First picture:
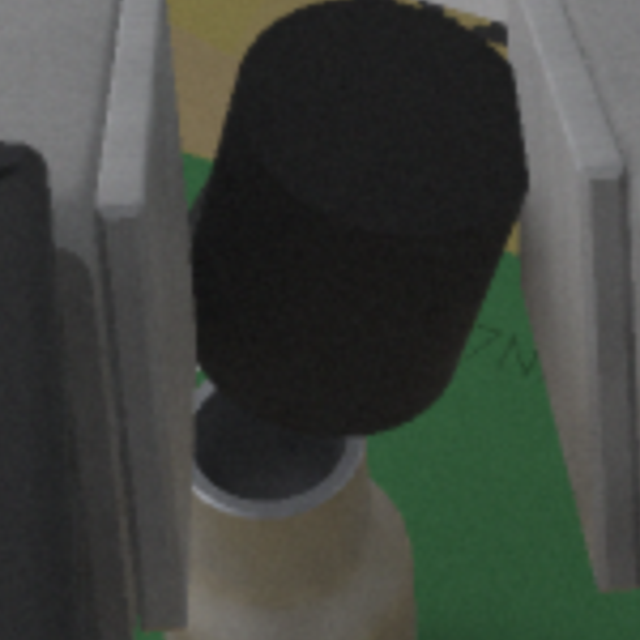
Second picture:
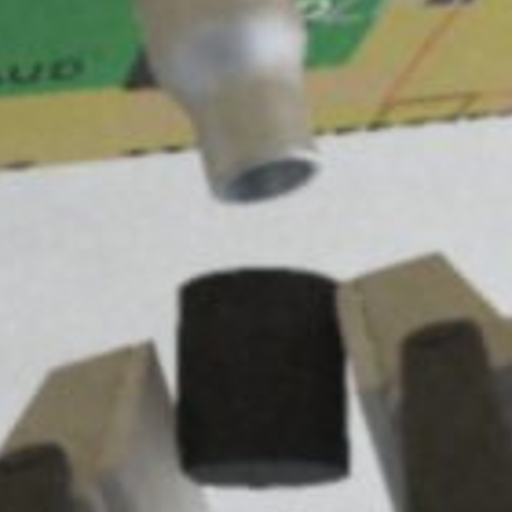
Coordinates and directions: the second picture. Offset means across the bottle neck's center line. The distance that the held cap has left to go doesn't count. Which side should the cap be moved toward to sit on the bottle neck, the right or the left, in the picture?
right

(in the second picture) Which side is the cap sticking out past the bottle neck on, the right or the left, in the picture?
left

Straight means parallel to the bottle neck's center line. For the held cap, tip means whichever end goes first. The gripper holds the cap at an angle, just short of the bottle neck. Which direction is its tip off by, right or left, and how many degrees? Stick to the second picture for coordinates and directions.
Right, 14 degrees

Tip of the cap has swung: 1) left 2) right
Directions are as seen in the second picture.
2
